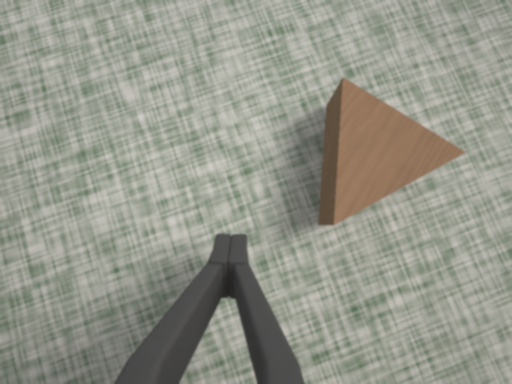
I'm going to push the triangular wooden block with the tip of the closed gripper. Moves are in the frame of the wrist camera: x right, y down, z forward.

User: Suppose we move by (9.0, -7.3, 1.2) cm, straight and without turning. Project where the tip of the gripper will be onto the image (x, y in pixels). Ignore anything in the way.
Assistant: (417, 97)

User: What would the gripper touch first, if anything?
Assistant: The triangular wooden block
